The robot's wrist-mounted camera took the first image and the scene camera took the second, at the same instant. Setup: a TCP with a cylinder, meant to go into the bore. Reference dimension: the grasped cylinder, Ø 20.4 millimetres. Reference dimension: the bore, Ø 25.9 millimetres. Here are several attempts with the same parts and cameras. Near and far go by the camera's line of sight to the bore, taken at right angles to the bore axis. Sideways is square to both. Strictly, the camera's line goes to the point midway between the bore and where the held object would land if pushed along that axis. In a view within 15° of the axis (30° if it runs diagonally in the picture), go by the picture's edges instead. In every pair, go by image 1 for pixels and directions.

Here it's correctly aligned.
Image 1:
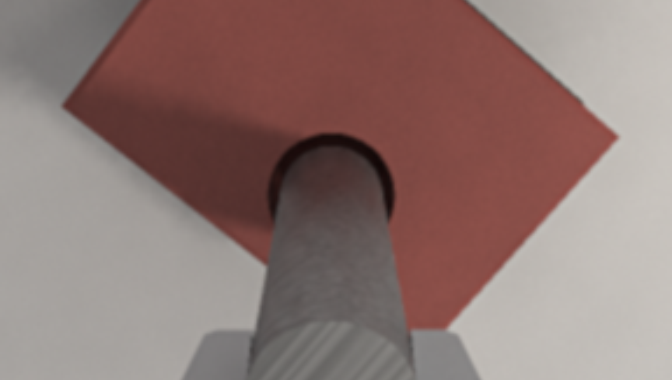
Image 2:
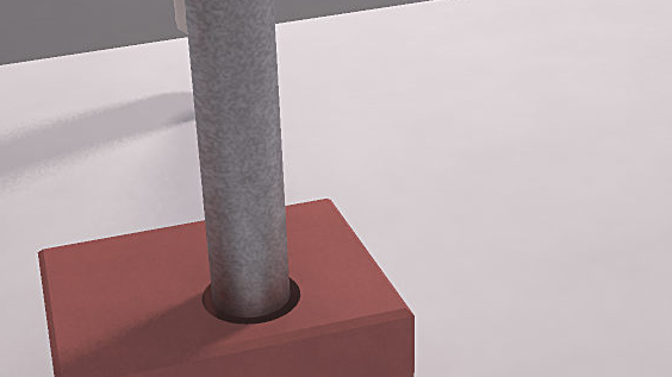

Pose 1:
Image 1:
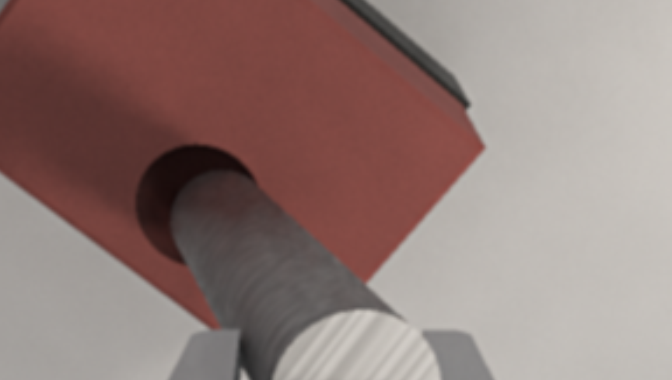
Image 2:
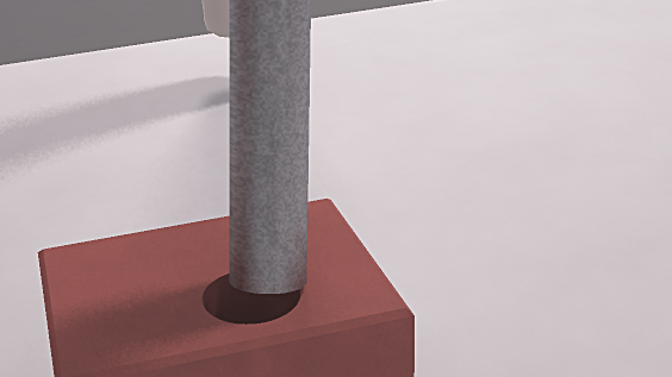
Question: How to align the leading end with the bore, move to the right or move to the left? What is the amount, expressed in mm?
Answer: Left, 5 mm

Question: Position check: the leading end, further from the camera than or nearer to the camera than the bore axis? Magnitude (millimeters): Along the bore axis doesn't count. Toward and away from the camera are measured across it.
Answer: 0 mm
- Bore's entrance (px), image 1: x=199, y=206

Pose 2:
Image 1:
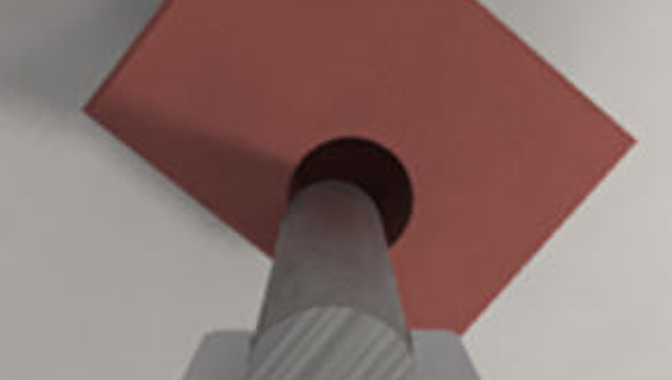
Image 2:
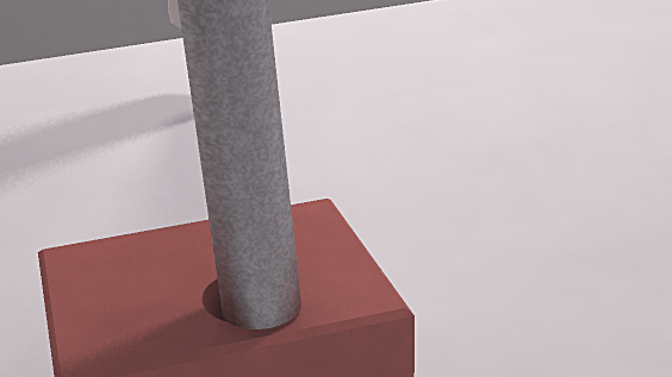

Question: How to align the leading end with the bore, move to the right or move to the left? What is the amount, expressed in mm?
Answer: Right, 4 mm

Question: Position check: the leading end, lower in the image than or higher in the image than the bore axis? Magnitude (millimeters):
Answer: Lower, 6 mm
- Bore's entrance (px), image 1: x=350, y=200

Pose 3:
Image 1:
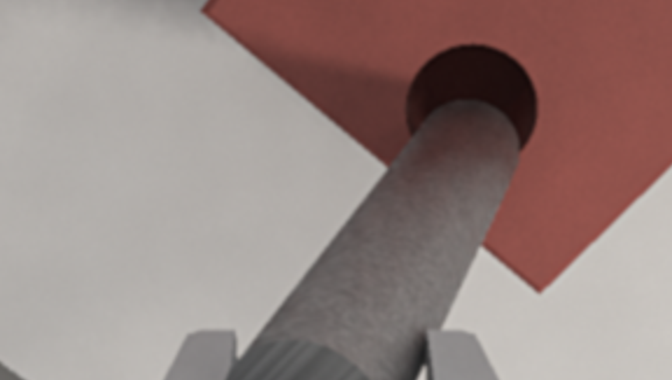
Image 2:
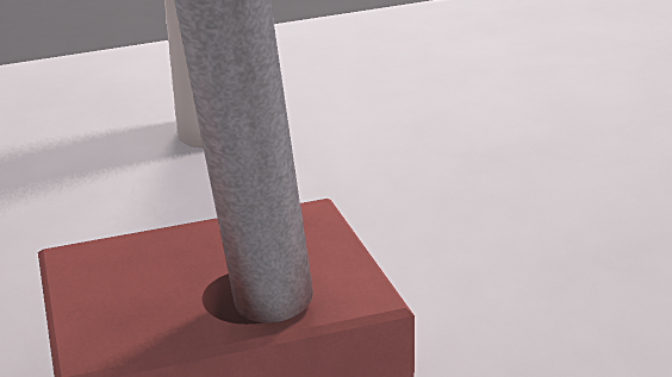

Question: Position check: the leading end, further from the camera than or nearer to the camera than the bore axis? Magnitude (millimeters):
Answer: Further, 7 mm
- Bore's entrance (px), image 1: x=471, y=110
